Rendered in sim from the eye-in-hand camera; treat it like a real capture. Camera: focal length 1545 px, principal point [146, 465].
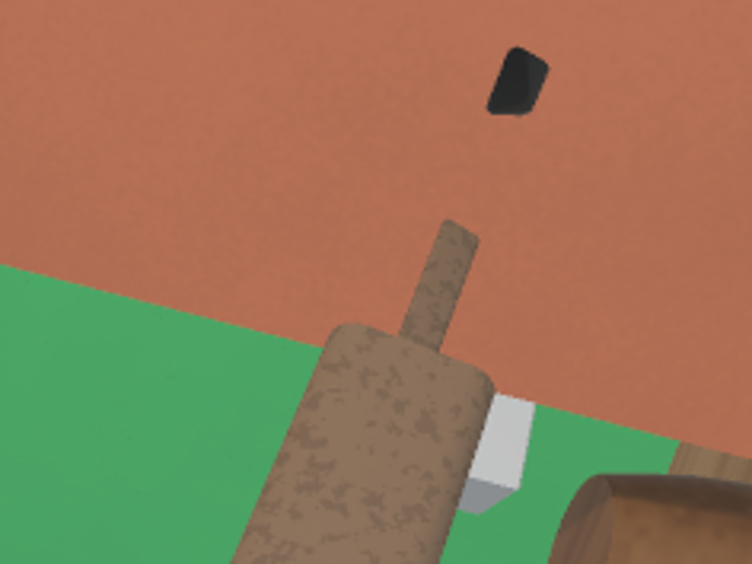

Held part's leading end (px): [453, 250]
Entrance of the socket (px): [518, 84]
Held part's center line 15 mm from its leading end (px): [387, 423]
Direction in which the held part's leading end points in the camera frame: [0.36, -0.73, 0.58]
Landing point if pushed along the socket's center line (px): [454, 82]
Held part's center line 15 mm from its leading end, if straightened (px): [453, 399]
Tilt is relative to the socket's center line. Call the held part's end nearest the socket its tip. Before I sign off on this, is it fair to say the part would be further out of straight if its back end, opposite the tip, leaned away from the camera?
Yes
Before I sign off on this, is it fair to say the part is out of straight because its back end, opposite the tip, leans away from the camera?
Yes
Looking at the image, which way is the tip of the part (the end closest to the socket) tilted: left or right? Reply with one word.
right
